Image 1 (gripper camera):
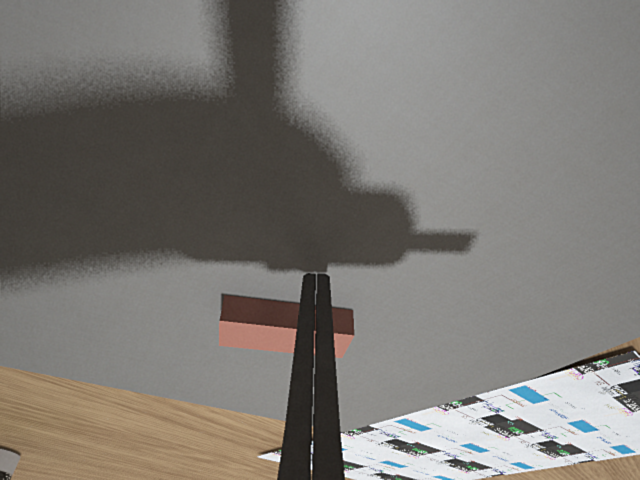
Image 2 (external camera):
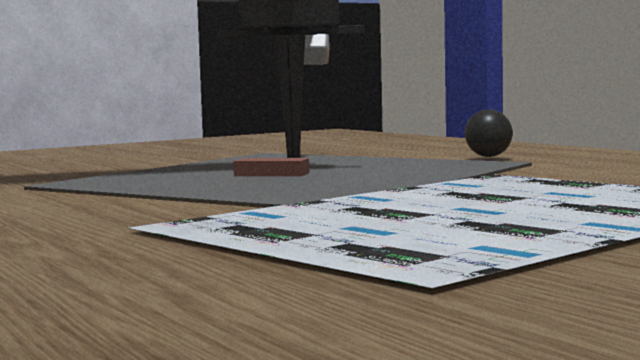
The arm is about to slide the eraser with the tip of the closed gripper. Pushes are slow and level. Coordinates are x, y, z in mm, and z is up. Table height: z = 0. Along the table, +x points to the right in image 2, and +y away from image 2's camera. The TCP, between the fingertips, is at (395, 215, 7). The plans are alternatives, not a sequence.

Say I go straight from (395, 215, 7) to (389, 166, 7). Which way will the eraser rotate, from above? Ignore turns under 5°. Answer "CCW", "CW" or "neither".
CW

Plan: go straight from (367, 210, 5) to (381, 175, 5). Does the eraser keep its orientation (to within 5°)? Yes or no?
No

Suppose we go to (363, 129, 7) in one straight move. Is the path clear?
No

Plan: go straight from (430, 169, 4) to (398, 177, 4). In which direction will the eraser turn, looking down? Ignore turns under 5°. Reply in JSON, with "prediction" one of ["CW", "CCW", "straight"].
{"prediction": "straight"}

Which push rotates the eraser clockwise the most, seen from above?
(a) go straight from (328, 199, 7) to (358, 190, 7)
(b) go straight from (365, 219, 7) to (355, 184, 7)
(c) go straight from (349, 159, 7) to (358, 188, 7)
(c)

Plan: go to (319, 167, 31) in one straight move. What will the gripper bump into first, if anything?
Nothing

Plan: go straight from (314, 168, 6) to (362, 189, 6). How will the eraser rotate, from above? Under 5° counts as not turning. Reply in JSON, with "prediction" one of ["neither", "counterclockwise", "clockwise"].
{"prediction": "clockwise"}

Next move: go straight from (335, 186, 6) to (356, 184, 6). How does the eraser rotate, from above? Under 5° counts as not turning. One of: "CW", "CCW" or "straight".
straight

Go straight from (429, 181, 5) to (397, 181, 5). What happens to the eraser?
It slides along with almost no turn.

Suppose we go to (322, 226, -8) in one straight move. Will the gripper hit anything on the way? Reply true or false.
true
